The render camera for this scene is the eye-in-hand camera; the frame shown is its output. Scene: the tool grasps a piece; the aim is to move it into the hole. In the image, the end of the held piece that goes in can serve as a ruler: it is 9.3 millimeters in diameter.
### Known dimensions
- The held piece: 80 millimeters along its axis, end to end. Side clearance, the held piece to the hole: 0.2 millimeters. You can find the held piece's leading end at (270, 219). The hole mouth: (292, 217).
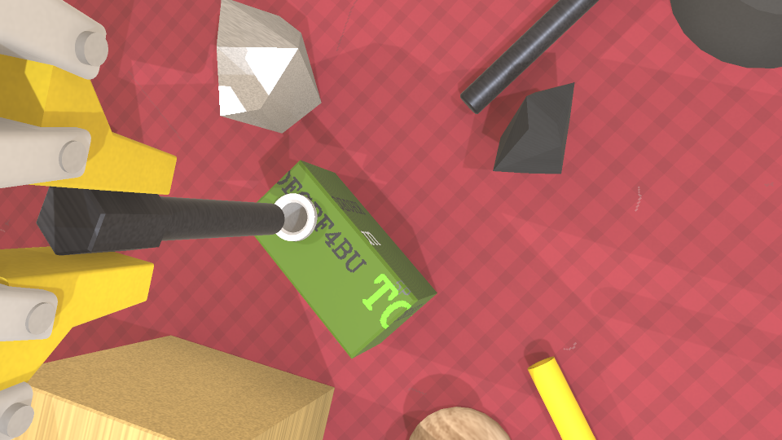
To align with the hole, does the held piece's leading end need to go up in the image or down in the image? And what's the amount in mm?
up, 1.4 mm

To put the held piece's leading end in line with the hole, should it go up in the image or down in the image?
up

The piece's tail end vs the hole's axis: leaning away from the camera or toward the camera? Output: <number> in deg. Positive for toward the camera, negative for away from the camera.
1

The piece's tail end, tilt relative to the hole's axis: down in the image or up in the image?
down
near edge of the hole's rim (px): (306, 219)
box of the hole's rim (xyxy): [278, 202, 306, 232]
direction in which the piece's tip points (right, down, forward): [0.23, 0.00, 0.97]
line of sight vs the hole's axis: 24°
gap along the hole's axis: 15.1 mm
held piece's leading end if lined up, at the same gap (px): (271, 214)
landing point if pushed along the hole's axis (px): (291, 221)
